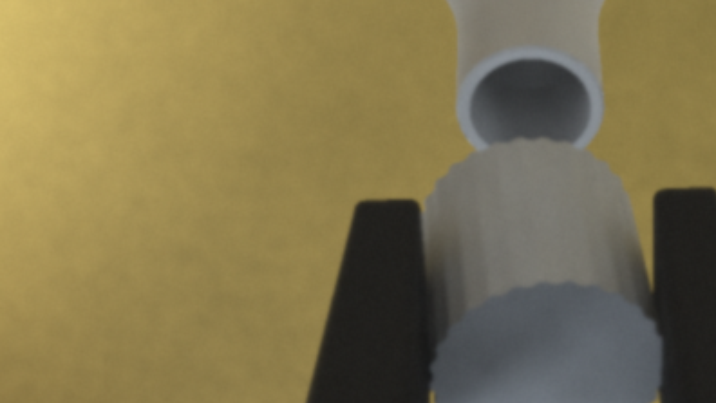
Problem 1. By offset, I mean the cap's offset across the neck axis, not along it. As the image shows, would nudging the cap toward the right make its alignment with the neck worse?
No
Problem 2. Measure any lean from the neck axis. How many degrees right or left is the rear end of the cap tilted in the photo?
4° right.
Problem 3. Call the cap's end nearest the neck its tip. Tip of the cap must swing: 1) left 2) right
2
